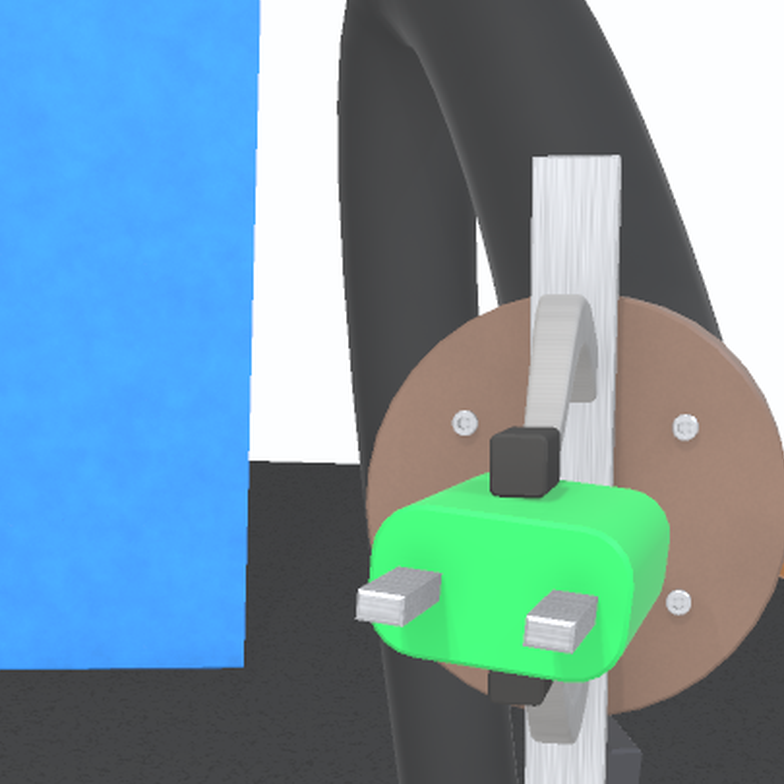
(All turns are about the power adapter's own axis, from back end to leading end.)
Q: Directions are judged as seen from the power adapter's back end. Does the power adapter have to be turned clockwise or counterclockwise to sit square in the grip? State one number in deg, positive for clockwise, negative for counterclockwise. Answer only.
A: 5.6
